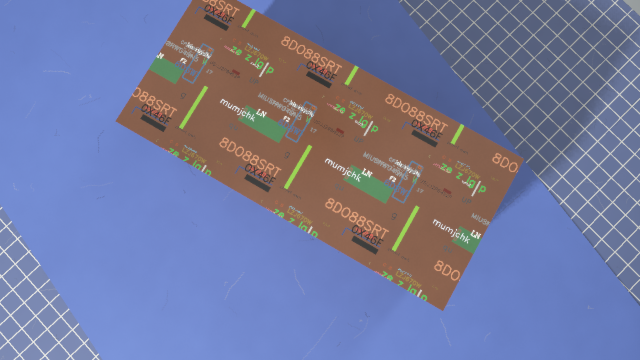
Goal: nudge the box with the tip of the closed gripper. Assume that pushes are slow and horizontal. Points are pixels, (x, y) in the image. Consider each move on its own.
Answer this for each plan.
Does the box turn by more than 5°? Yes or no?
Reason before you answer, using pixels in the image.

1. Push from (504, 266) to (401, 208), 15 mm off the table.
Center of mass: (319, 154)
Looking along the push, its line passes 1 mm right of the center of mass.
That leaves almost no lever to turn it.
Answer: No

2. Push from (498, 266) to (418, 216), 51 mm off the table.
Center of mass: (319, 154)
Looking along the push, its line passes 1 mm left of the center of mass.
That leaves almost no lever to turn it.
Answer: No
